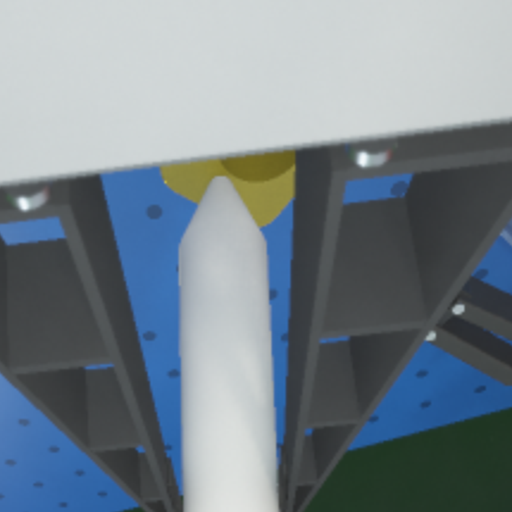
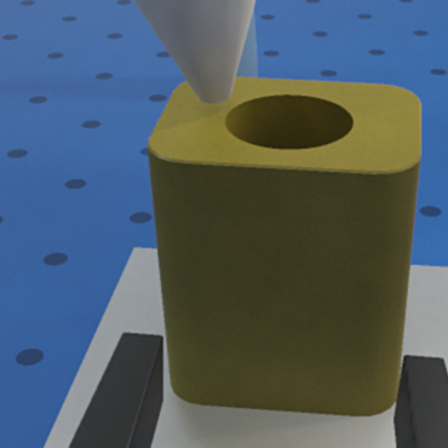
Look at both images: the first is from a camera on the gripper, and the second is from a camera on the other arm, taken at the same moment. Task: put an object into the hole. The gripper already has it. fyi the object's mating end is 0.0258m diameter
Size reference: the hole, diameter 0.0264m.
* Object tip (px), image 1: (220, 184)
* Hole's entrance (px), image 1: (261, 139)
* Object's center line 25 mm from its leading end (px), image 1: (222, 257)
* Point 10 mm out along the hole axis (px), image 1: (265, 166)
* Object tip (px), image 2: (215, 97)
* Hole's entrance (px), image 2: (289, 120)
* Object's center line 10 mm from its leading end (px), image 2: (207, 49)
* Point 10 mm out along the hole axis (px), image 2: (289, 73)
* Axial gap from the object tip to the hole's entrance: 2.6 mm
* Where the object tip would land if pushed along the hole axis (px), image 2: (215, 109)
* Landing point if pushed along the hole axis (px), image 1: (219, 178)
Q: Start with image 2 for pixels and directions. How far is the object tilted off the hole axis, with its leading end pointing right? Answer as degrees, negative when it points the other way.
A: 7
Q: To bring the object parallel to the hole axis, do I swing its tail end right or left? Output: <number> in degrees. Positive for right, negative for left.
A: 7
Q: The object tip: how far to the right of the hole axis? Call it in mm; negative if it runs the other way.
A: -15.1
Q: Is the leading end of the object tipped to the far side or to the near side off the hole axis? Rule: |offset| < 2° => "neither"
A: neither
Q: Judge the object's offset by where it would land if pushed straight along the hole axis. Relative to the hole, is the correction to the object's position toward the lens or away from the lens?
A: Toward the lens
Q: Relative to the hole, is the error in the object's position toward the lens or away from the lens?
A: Away from the lens
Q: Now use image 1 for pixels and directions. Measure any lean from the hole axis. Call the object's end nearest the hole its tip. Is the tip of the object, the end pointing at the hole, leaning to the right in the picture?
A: Yes
